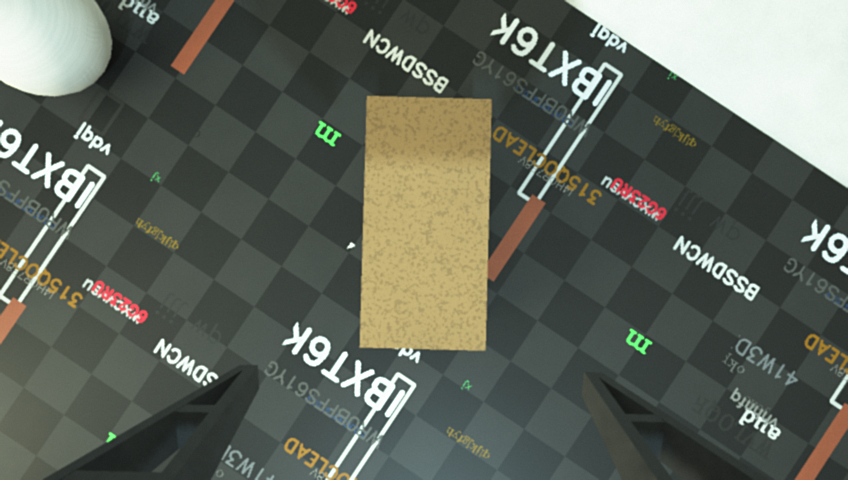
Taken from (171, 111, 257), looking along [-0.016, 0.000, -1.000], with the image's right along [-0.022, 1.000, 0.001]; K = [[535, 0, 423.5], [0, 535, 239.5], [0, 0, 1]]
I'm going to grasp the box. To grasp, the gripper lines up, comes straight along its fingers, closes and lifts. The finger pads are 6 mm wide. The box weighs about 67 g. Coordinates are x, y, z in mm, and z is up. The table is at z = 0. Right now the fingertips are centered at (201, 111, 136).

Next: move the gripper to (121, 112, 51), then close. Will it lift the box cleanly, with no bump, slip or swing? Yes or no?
Yes

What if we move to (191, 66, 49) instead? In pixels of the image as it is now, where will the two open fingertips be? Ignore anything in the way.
(212, 294) and (400, 298)

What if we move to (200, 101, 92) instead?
(269, 338) and (506, 343)
